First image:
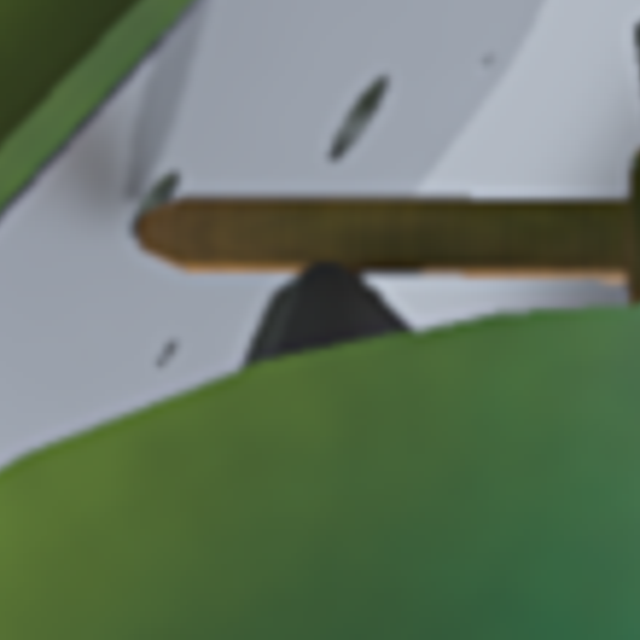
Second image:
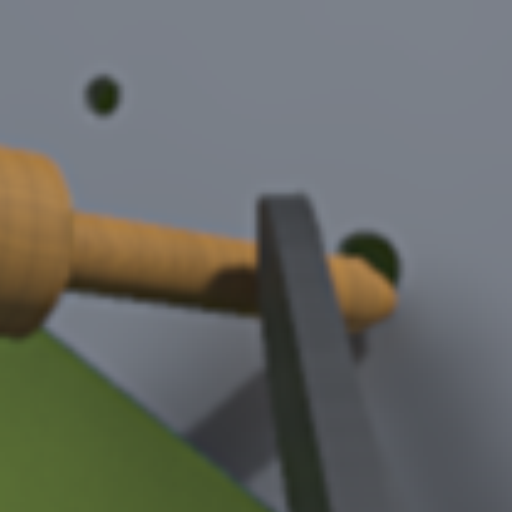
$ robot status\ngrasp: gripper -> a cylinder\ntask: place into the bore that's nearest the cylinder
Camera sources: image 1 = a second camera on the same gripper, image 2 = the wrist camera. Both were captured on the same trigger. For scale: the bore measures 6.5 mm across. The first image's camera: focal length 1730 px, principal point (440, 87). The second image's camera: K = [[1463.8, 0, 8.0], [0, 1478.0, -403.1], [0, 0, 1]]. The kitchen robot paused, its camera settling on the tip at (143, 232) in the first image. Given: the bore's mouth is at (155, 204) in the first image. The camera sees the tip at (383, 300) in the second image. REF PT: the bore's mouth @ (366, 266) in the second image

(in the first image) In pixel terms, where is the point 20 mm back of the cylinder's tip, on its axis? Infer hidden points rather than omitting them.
(386, 235)
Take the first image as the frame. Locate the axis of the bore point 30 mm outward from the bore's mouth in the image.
(461, 409)
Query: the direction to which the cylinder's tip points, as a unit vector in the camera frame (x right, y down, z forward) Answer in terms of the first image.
[-0.97, 0.01, 0.23]
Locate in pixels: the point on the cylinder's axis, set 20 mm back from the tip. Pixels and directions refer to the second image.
(214, 274)
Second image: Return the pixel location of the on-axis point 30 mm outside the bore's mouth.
(269, 192)
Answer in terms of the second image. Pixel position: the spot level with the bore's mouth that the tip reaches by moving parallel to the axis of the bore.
(387, 303)
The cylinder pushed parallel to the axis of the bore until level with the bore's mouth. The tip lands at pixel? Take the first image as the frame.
(129, 222)
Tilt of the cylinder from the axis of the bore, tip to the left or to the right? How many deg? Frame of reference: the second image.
31.7° right
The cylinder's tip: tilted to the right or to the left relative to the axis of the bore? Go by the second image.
right
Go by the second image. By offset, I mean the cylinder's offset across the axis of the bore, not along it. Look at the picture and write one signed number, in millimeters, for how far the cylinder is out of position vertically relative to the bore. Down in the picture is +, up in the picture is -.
+3.3 mm
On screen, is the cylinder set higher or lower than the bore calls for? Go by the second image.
lower
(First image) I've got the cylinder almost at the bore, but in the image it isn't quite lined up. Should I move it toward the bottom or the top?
top
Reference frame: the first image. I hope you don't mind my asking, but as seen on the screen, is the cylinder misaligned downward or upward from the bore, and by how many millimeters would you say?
Downward, 2.4 mm
